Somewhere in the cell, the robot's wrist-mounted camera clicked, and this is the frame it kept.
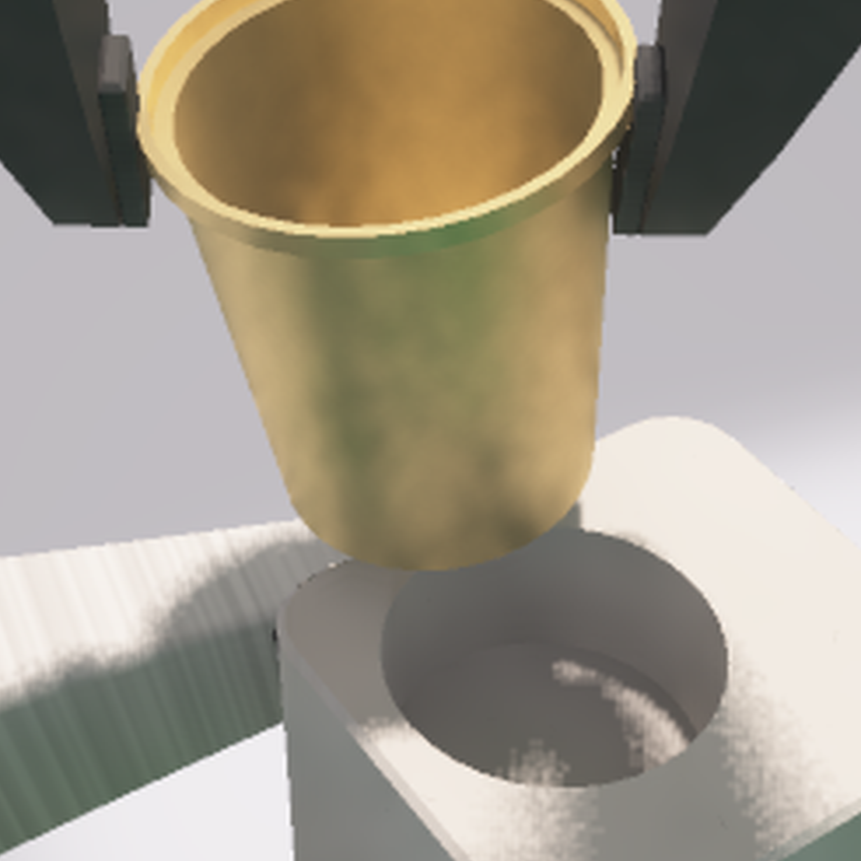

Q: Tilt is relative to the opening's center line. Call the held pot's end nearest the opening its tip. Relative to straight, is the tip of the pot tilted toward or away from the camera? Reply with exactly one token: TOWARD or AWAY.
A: AWAY
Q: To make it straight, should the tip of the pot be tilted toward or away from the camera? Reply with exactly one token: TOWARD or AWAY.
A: TOWARD
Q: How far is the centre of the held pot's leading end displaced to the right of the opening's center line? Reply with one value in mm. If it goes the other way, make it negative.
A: -11.0
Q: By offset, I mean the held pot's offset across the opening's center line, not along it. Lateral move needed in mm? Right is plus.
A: 11.0 mm
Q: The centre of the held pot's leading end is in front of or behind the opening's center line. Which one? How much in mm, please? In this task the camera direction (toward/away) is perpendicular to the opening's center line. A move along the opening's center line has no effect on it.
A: behind, 16.9 mm
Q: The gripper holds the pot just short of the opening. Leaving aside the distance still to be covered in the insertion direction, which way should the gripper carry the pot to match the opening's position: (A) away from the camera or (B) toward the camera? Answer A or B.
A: B
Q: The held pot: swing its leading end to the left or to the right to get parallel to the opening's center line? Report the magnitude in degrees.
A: left, 6°
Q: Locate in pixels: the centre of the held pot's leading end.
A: [437, 452]
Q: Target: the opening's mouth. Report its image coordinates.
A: [553, 649]
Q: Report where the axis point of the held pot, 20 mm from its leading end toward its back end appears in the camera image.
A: [413, 282]
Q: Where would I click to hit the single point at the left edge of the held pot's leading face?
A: [285, 457]
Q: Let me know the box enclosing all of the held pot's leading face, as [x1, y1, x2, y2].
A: [285, 346, 593, 570]
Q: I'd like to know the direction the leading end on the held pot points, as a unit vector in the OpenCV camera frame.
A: [0.11, 0.64, 0.76]
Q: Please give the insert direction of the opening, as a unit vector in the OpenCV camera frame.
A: [0.00, 0.68, 0.73]
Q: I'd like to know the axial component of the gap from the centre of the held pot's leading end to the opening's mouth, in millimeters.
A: 6.6 mm
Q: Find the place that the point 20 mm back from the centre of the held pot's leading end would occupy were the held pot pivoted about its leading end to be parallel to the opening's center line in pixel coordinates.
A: [440, 274]
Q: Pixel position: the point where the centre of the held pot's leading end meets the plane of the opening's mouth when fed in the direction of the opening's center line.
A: [437, 505]
